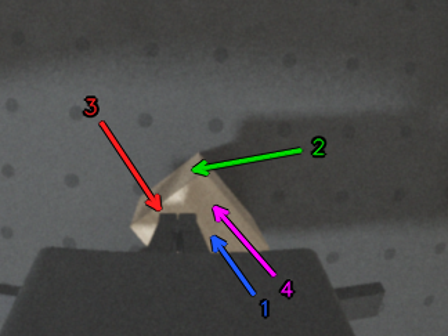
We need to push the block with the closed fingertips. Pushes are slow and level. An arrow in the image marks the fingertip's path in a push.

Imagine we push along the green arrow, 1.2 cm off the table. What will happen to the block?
It slides, and turns counterclockwise by about 40° (seen from above).
